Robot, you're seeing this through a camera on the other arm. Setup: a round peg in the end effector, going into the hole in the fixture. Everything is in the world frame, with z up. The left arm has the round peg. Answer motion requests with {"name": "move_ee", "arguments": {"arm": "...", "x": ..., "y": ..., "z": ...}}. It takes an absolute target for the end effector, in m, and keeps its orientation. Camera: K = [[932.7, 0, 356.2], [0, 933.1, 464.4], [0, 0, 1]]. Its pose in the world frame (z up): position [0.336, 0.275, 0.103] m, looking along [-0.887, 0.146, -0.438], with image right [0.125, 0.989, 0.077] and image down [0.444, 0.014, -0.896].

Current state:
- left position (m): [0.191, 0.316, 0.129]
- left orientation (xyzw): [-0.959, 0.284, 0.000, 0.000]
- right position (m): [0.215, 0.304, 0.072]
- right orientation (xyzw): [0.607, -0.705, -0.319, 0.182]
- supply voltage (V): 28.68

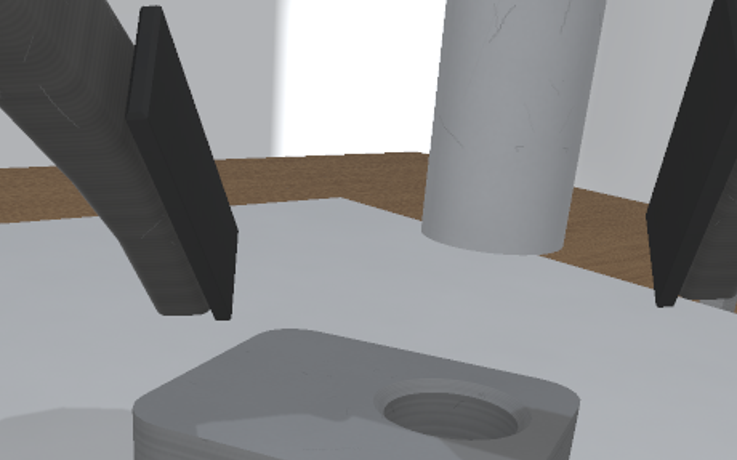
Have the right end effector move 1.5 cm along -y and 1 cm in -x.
{"name": "move_ee", "arguments": {"arm": "right", "x": 0.205, "y": 0.289, "z": 0.072}}
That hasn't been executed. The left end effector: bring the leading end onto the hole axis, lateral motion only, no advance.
{"name": "move_ee", "arguments": {"arm": "left", "x": 0.192, "y": 0.313, "z": 0.129}}
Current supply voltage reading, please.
28.68 V
